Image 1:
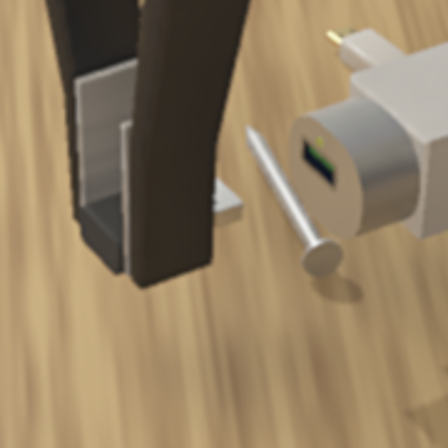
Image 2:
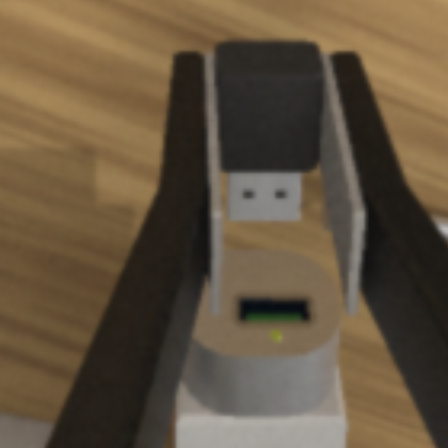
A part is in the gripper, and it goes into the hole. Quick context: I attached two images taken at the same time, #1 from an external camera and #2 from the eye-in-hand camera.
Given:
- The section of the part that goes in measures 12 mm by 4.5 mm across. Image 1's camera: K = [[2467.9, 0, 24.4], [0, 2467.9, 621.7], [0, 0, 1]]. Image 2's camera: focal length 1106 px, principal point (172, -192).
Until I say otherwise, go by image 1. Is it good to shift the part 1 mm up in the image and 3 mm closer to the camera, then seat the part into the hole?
Not yet. That move goes the wrong way. Move the part 1 mm up in the image and 3 mm farther from the camera. Then guide it straight in.
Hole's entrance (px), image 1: (318, 163)
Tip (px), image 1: (229, 197)
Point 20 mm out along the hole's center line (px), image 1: (239, 190)
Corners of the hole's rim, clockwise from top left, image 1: (303, 138), (335, 167), (334, 188), (302, 159)
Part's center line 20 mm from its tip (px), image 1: (146, 225)
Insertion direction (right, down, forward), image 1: [0.89, -0.34, 0.31]
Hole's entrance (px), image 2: (273, 310)
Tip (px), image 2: (262, 211)
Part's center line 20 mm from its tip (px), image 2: (266, 115)
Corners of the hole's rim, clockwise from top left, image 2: (237, 298), (307, 298), (311, 322), (238, 322)
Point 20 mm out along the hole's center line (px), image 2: (278, 224)
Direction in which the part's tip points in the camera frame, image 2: [0.00, 0.92, 0.40]
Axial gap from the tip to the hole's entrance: 24 mm
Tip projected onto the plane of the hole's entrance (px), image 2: (257, 316)
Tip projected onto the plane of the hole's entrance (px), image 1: (326, 164)
